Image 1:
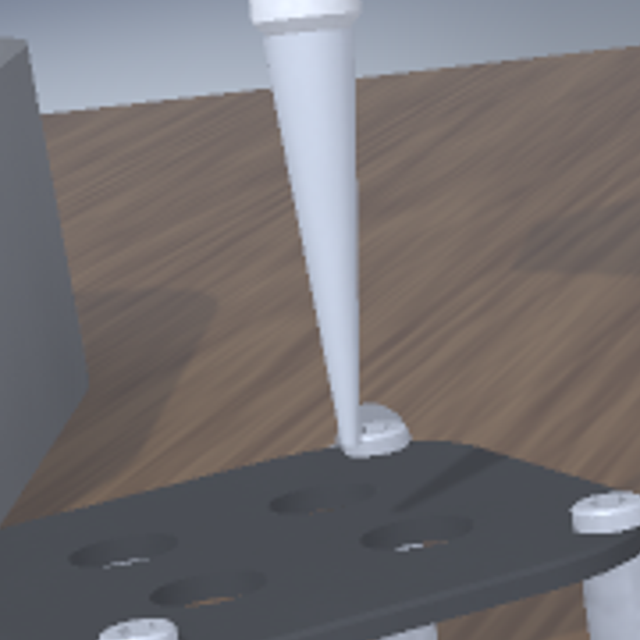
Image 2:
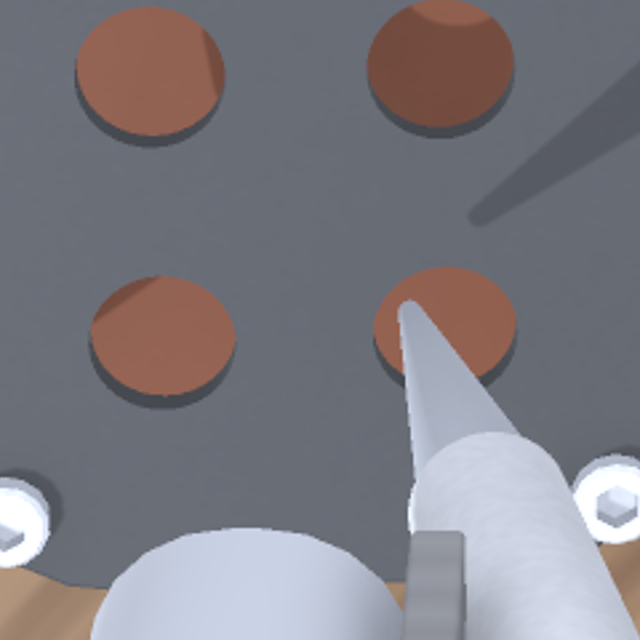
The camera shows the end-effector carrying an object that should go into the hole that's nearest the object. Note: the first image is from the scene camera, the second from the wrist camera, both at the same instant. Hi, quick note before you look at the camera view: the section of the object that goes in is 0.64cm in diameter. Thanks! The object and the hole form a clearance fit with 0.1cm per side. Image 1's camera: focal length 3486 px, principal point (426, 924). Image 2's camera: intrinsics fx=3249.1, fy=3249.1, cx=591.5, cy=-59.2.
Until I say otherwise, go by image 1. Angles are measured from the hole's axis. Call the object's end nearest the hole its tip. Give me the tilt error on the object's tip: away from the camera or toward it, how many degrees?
Toward the camera, 8°

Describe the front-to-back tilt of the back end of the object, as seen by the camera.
Leaning away from the camera

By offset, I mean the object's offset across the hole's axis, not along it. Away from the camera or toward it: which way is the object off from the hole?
away

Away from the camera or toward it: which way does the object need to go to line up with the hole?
toward

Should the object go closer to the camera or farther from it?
Closer

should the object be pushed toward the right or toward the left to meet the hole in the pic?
toward the right

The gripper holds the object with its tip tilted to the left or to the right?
The tip is tilted to the left.

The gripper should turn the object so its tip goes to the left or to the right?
So the tip goes to the right.

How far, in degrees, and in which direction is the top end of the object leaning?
3° to the right
